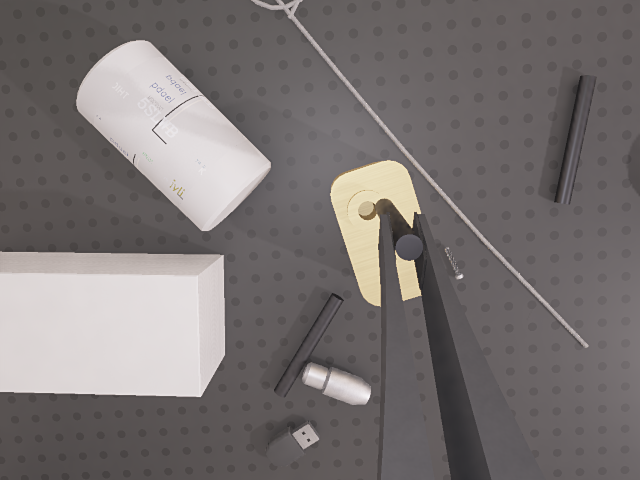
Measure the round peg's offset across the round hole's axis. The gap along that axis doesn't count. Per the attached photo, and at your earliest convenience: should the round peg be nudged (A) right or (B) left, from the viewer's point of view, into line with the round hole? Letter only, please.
B
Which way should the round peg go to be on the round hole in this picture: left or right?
left
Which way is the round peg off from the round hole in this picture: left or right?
right
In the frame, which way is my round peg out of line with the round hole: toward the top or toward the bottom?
top
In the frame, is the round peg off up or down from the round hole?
up
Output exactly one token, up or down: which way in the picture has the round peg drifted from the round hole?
up
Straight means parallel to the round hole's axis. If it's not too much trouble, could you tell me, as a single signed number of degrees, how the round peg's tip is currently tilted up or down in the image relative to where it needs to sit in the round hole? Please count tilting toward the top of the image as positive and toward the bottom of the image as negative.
+5.2°
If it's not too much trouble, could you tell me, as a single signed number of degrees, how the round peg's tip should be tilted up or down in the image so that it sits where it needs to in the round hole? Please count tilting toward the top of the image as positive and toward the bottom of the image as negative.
-5.2°
